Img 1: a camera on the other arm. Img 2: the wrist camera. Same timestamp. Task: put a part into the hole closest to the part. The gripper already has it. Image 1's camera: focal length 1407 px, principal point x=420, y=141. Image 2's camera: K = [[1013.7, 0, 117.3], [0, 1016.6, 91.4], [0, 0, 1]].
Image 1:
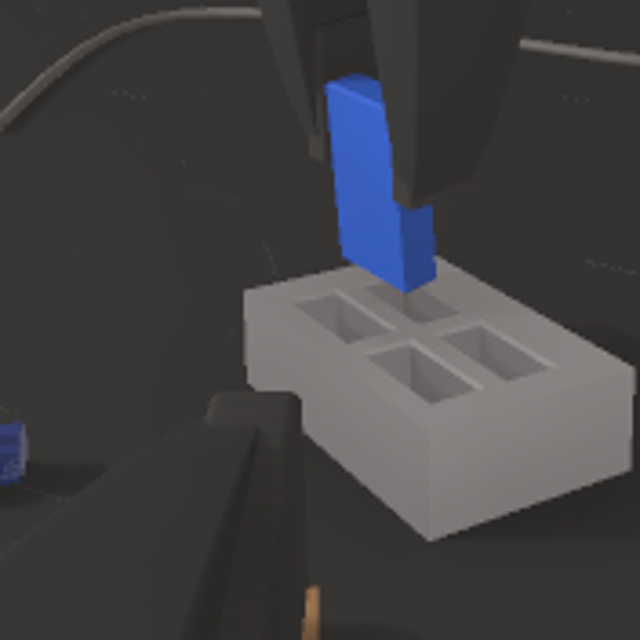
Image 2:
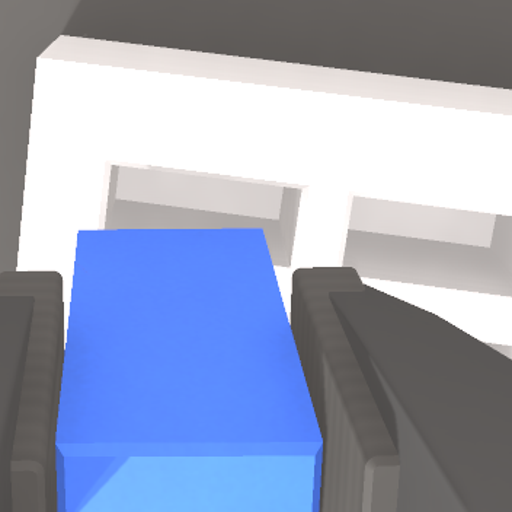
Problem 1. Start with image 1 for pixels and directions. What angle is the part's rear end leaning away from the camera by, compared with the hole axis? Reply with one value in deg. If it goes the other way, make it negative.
-8

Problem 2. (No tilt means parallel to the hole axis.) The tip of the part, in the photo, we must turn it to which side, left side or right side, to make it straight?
left

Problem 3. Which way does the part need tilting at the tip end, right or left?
Left

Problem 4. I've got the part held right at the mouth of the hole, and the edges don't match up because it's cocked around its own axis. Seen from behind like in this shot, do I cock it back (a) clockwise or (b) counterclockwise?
a

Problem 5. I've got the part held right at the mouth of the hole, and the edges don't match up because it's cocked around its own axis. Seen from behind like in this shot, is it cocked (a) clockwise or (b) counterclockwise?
b

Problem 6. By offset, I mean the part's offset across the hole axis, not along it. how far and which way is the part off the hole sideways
5.0 mm left

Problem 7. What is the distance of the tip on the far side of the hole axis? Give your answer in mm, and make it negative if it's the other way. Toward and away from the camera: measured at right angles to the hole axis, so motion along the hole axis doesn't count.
1.1

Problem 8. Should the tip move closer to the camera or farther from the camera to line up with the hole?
closer
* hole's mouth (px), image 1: x=411, y=297
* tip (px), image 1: x=388, y=270
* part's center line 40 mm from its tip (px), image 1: x=375, y=104
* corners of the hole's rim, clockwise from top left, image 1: x=361, y=284, x=402, y=274, x=463, y=311, x=420, y=322
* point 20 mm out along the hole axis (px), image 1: x=410, y=212
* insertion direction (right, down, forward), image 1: [0.00, 0.96, 0.28]
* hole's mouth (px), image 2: x=201, y=218
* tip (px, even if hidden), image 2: x=169, y=257
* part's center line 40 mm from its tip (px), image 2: x=186, y=466
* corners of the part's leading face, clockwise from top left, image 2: x=84, y=232, x=255, y=231, x=253, y=282, x=85, y=283
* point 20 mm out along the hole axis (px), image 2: x=200, y=272
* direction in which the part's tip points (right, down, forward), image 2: [0.01, -0.31, 0.95]
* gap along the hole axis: 6.2 mm
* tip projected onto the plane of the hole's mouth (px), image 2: x=171, y=241
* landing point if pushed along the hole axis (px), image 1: x=388, y=295

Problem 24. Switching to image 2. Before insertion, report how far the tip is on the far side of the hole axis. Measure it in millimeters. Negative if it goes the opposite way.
3.5

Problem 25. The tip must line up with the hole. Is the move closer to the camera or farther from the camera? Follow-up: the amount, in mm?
closer, 3.5 mm
